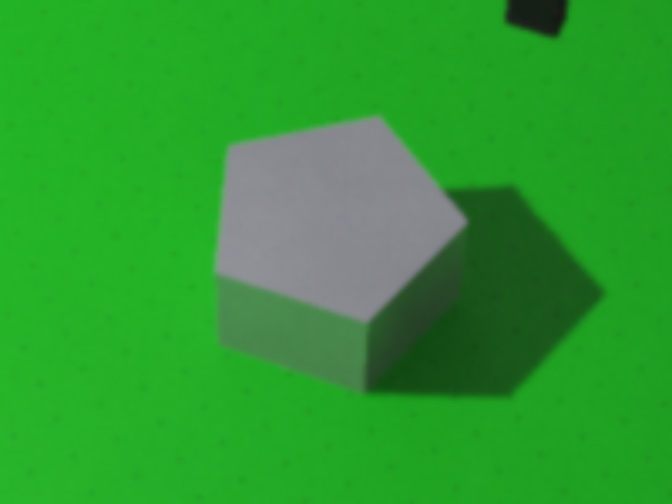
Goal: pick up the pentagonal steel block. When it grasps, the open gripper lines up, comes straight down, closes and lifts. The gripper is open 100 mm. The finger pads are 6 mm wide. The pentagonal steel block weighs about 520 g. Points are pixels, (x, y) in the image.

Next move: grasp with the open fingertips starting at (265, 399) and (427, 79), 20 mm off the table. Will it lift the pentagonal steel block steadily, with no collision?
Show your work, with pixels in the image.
Way in: clear.
The fingers overlap it by 9 mm from their tips.
Width at the pads: 55 mm
Once gripped, the pads press on it about 20° from head-on.
Weight: about 520 g
Center of mass: (330, 251), 4 mm horizontally from the middle of where it's gripped
The pads can hold that.
Answer: Yes.
